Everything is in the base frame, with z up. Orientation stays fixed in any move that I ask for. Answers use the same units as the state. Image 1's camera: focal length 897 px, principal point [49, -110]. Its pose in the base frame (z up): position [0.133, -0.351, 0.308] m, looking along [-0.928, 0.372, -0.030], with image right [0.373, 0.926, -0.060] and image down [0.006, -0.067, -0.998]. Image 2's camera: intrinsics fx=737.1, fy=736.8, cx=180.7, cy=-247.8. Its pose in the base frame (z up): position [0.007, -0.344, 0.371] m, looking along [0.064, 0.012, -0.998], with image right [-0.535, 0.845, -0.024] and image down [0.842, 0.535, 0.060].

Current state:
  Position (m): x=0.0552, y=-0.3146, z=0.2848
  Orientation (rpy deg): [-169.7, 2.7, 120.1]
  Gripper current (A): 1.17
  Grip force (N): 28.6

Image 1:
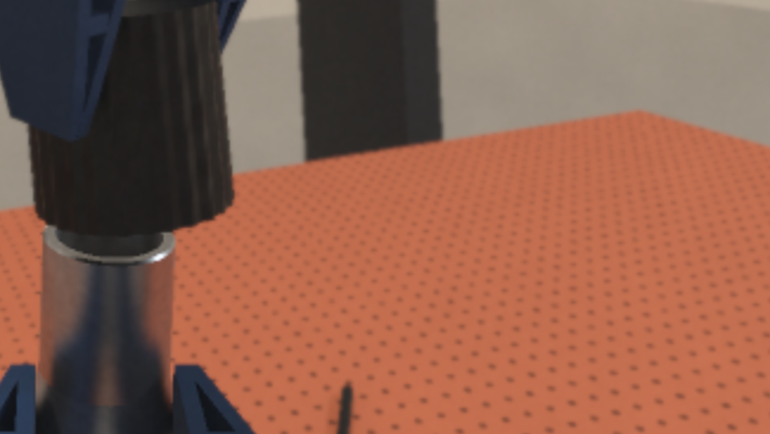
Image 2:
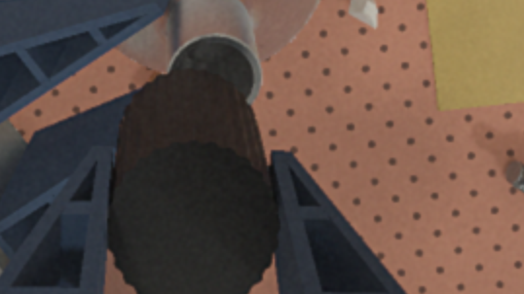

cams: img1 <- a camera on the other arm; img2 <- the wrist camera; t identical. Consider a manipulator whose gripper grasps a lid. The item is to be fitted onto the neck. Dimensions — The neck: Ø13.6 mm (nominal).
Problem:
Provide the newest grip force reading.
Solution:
28.6 N
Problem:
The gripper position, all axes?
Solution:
x=0.0552, y=-0.3146, z=0.2848
